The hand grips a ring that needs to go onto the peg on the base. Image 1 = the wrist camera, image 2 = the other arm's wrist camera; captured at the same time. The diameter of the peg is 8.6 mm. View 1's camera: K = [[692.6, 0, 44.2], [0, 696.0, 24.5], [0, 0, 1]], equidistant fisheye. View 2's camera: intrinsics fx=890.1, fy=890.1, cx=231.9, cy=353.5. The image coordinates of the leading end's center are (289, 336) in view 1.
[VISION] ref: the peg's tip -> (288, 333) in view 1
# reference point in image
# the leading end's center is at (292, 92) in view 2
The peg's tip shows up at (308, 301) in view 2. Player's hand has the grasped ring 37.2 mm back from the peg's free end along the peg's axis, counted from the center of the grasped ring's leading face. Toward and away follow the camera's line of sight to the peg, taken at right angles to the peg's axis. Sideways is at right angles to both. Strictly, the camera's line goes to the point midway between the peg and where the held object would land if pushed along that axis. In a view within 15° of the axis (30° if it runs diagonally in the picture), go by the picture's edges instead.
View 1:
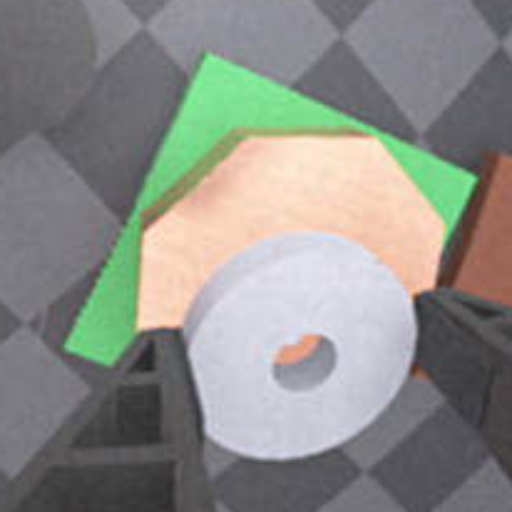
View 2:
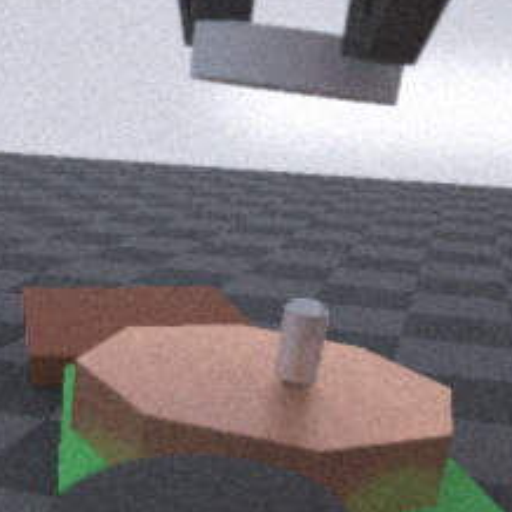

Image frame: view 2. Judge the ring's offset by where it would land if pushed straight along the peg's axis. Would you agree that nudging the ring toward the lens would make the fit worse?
Yes
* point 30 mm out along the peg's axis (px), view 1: (332, 412)
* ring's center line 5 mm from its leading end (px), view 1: (299, 352)
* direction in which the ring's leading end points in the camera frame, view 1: [0.06, -0.05, 1.00]
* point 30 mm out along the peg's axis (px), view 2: (333, 141)
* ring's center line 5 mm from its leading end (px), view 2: (297, 59)
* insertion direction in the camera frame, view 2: [-0.13, 0.95, 0.27]
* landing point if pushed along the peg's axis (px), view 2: (259, 320)
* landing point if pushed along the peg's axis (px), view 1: (239, 247)
